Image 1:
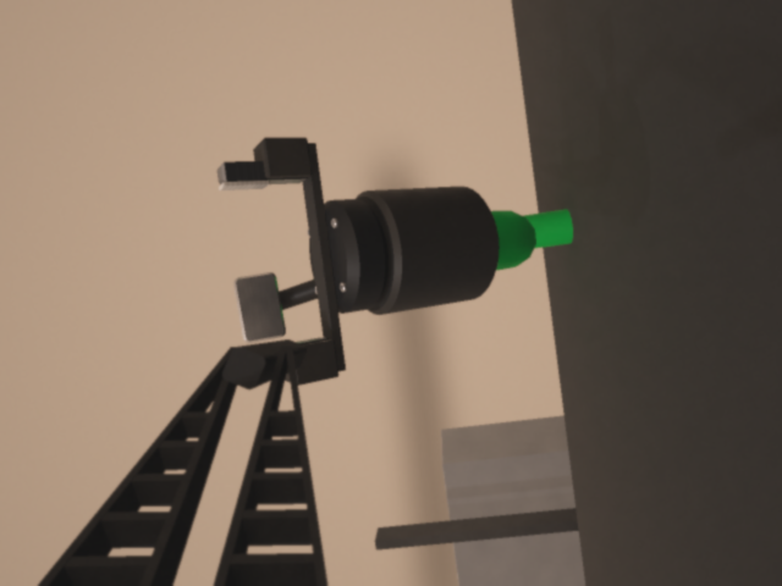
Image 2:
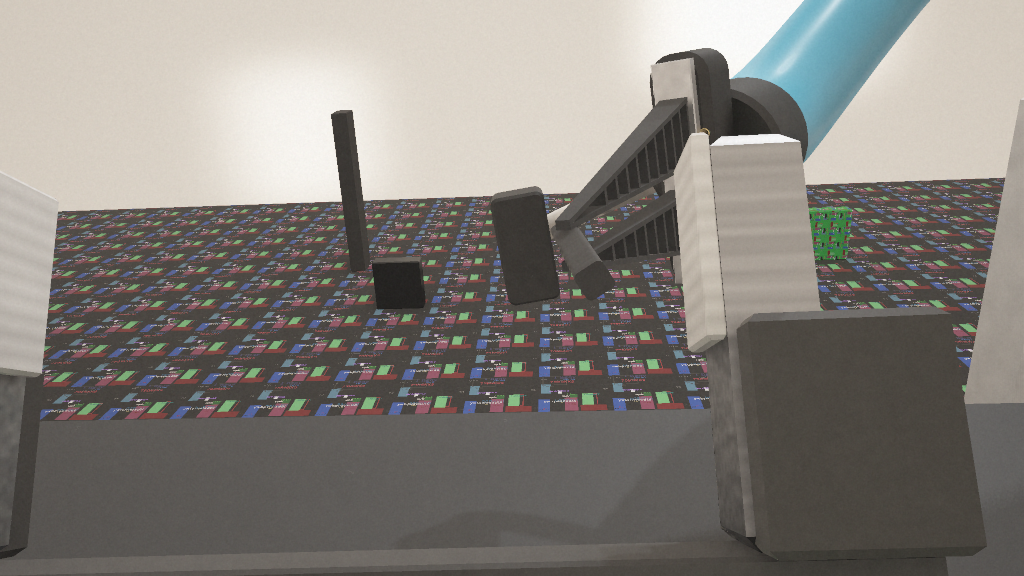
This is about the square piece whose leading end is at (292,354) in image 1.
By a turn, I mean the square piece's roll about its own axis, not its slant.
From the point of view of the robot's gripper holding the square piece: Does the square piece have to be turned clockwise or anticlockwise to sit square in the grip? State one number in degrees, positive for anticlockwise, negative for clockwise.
24
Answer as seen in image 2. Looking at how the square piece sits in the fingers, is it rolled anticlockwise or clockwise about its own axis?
Anticlockwise
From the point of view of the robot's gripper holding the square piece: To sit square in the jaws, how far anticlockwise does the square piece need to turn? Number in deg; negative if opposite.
24
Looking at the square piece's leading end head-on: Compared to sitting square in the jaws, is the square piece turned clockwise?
No
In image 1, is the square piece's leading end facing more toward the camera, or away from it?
Away
